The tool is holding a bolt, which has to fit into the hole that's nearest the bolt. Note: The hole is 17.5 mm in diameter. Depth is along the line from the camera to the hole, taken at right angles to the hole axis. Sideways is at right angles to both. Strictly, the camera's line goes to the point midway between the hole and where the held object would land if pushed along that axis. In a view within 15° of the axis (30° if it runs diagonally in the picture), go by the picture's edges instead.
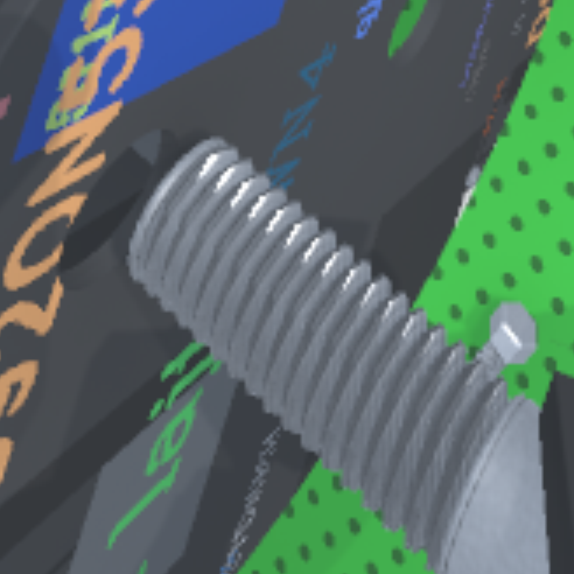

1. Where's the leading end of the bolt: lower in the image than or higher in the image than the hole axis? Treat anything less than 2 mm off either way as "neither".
higher

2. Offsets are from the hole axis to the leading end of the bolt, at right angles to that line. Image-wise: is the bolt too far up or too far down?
Too far up

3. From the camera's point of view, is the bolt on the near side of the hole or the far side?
The far side.

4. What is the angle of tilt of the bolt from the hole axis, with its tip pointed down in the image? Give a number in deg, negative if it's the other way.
-1

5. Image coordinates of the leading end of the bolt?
(177, 203)

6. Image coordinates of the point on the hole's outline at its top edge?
(173, 133)

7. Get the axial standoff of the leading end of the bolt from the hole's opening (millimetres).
5 mm

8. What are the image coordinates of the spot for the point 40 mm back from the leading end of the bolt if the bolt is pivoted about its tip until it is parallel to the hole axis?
(460, 455)

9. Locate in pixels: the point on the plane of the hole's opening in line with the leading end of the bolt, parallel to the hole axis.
(151, 179)
